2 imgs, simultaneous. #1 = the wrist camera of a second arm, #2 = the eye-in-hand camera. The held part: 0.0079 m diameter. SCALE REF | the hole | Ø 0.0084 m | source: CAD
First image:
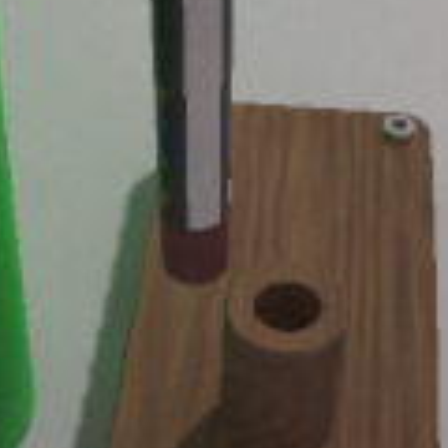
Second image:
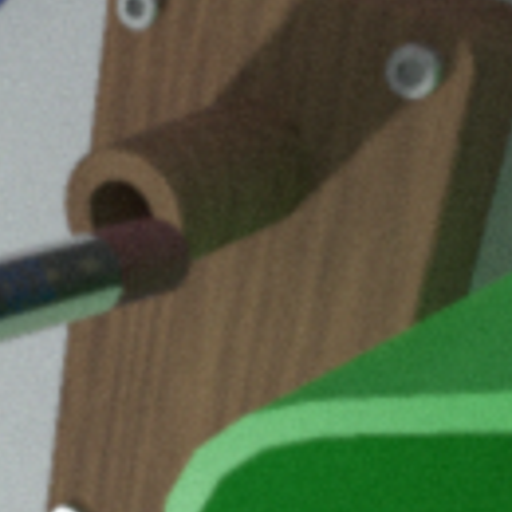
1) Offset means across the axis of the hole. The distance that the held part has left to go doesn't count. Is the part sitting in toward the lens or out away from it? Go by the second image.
in
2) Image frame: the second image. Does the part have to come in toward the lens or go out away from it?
out
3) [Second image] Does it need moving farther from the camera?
Yes.
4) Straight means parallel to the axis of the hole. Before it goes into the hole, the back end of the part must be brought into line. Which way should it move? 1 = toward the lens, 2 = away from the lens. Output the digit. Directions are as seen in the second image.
2
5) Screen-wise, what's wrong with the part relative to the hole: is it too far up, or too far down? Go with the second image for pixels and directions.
It's too far down on the screen.
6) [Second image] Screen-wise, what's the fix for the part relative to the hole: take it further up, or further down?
Take it further up on the screen.
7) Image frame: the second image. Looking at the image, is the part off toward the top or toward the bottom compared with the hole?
It's off toward the bottom of the image.
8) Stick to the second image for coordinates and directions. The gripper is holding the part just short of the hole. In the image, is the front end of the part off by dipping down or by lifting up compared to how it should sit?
down
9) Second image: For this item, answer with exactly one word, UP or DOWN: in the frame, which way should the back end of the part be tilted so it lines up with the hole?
DOWN
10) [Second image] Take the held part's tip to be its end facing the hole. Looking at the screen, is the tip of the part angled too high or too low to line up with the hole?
Too low
